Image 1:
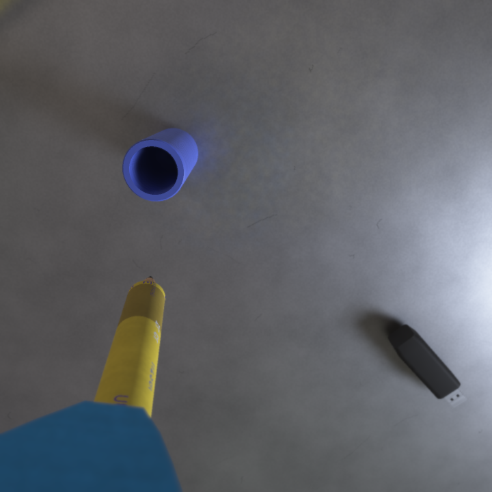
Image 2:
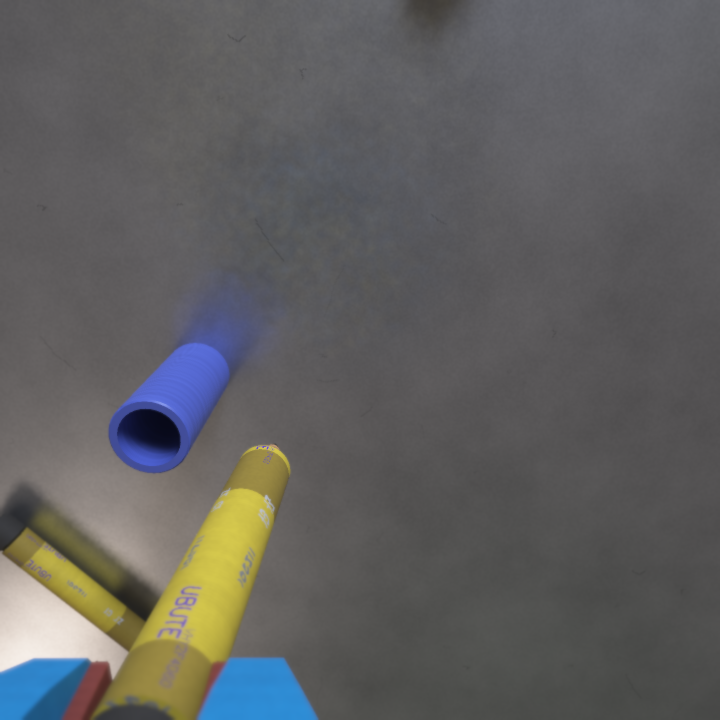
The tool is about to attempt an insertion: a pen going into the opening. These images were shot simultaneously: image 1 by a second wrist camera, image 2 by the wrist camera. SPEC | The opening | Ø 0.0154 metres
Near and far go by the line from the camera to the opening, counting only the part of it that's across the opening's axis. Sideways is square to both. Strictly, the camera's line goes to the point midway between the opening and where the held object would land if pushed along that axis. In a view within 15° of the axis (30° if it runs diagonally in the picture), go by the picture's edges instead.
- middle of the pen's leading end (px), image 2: (275, 445)
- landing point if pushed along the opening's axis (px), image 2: (280, 425)
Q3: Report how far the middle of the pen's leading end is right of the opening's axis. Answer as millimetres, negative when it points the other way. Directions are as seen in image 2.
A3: 26.5
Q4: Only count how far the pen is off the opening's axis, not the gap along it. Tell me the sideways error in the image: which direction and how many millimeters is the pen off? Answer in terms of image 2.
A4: Right, 26.5 mm
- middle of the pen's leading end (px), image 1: (150, 277)
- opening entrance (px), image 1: (153, 171)
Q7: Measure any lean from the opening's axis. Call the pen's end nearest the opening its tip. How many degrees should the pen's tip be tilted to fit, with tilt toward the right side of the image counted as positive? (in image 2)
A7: -4°
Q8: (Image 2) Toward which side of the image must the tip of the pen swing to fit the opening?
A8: Left
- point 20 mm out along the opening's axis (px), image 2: (117, 480)
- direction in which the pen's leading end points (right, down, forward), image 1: [-0.13, -0.34, 0.93]
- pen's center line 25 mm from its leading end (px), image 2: (253, 494)
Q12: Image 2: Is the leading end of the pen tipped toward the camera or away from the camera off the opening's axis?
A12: away
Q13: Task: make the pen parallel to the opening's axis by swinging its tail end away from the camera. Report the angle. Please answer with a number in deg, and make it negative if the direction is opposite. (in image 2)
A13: 5
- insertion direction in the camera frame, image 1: [-0.02, -0.35, 0.94]
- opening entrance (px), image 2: (149, 437)
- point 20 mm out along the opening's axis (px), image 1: (139, 183)
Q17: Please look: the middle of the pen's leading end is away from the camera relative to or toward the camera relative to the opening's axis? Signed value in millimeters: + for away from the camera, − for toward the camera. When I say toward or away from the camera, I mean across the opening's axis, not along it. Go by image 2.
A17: -18.5
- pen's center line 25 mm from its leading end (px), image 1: (142, 316)
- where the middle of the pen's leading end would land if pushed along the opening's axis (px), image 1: (156, 264)
